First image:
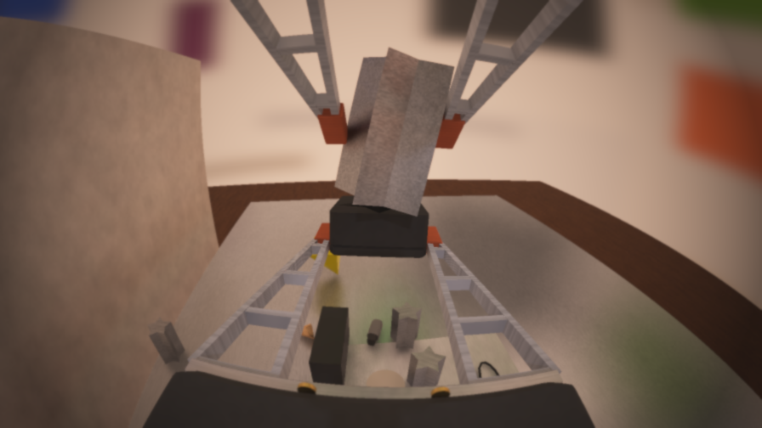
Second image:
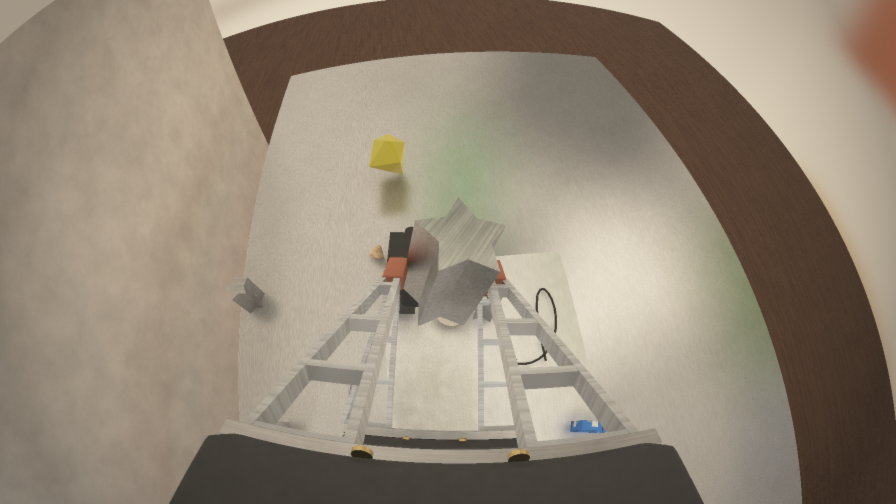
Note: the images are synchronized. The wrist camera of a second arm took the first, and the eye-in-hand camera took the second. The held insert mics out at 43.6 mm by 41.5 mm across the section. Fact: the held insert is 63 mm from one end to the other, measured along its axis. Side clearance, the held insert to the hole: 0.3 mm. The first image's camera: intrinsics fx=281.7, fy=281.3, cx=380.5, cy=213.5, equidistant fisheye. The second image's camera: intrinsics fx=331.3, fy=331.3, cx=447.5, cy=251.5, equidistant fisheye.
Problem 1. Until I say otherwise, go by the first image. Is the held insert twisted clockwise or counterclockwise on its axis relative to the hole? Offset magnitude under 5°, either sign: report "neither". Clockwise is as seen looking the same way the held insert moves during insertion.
clockwise
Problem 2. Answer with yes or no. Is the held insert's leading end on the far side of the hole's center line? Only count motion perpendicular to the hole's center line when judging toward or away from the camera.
no
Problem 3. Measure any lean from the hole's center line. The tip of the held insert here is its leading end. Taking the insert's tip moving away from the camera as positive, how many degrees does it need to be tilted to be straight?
-4°
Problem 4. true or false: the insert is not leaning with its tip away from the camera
false
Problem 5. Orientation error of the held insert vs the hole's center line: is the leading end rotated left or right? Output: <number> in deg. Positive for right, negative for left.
-11
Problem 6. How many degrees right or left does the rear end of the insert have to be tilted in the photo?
11° left.
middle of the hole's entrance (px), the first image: (379, 203)
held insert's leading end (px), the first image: (380, 198)
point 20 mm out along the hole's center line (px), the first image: (380, 170)
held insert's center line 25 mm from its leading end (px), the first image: (392, 146)
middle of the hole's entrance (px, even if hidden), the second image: (439, 256)
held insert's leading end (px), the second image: (438, 297)
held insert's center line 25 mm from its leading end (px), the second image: (446, 277)
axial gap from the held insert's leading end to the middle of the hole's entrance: 9.6 mm
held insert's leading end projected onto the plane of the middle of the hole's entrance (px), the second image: (438, 305)
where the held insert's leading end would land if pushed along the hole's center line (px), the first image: (379, 218)
